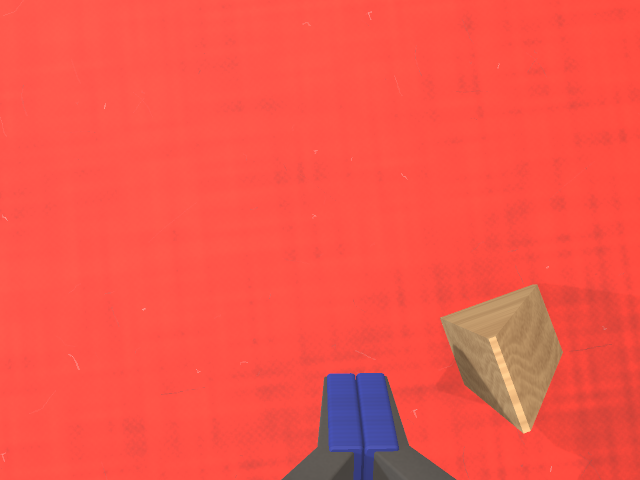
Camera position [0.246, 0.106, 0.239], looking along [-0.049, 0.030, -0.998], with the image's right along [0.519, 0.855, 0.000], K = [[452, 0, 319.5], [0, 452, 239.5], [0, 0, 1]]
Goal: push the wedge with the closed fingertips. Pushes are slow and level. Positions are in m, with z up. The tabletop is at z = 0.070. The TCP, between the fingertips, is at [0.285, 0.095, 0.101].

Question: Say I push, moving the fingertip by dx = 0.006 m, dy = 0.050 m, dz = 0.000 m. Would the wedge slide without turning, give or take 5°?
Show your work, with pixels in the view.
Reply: The push goes from [355, 397] to [506, 326].
In the view, it goes mostly right.
The center of mass is at [503, 347]. Projected to the push's height, it's at [523, 356].
The push's line passes above the center of mass.
Pushing right, above the center of mass, turns it clockwise.
Answer: No

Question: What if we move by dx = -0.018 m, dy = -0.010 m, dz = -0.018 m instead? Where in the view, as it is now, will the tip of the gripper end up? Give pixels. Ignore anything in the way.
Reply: [296, 351]
